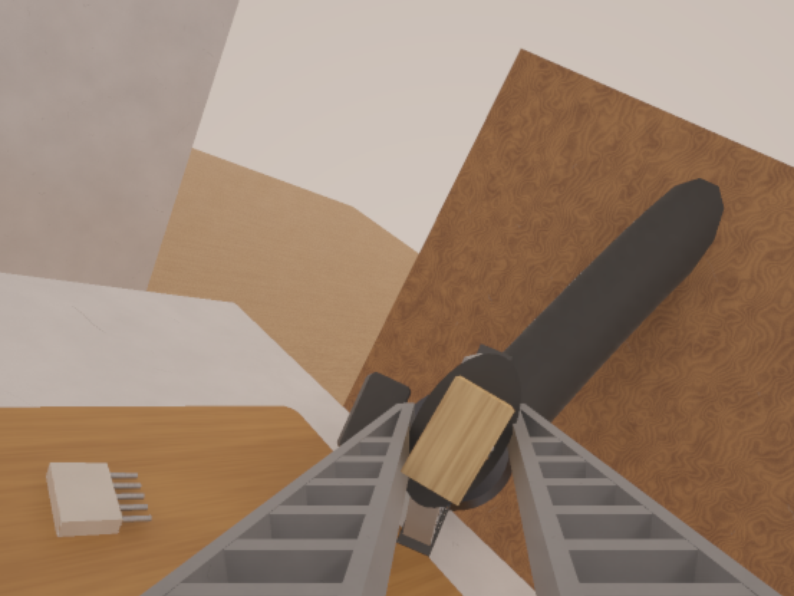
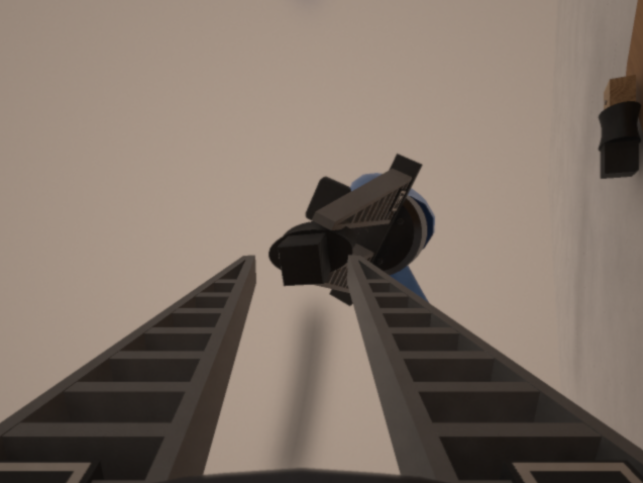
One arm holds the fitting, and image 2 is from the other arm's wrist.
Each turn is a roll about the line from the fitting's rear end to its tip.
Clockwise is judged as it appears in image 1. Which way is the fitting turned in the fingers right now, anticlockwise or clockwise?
clockwise

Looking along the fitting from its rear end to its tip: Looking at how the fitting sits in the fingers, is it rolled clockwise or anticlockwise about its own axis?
clockwise

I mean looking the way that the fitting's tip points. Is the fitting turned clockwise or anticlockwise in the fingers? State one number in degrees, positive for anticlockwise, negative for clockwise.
-30
